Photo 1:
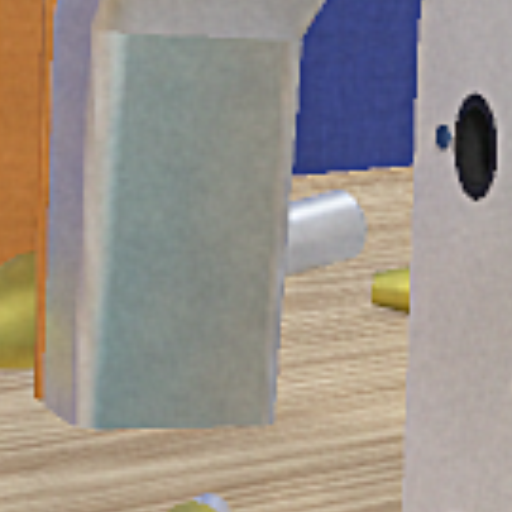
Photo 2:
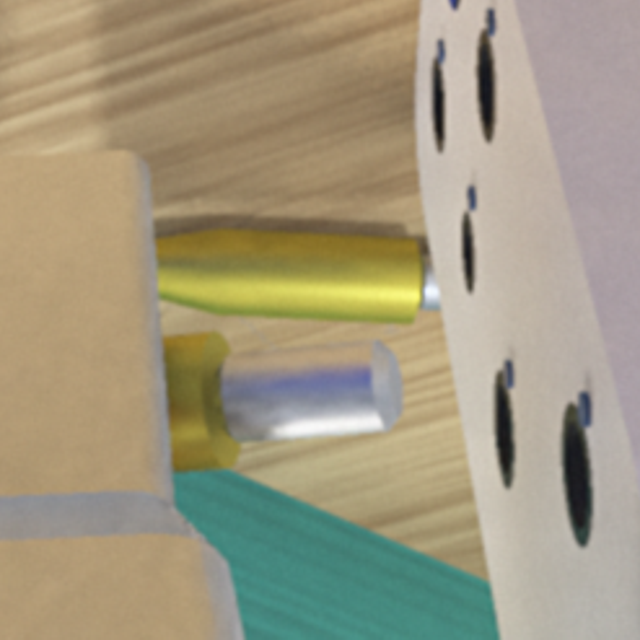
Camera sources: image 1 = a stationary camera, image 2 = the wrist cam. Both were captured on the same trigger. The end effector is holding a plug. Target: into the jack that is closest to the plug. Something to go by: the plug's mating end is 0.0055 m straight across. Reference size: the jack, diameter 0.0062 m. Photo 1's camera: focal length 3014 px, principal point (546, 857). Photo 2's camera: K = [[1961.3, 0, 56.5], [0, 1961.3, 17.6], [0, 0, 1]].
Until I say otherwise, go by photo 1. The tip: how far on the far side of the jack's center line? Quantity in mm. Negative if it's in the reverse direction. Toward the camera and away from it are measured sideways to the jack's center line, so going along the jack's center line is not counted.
2.3

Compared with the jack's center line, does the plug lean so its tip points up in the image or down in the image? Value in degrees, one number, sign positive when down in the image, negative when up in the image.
-11

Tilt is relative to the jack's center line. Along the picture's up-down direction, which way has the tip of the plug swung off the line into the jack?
Upward

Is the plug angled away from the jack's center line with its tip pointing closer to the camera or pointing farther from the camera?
Farther

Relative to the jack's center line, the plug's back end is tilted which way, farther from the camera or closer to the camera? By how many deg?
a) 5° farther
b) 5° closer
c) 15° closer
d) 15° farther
c
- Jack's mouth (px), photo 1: (475, 147)
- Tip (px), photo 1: (351, 221)
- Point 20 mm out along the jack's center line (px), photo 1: (239, 149)
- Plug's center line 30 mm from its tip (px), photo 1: (36, 311)
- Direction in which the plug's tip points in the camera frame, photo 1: [0.74, -0.34, 0.58]
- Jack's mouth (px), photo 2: (576, 474)
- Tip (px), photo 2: (395, 383)
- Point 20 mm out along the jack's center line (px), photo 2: (233, 482)
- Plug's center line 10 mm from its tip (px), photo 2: (237, 397)
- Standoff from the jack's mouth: 9.9 mm
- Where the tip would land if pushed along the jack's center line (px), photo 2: (560, 379)
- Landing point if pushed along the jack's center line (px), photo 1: (465, 219)
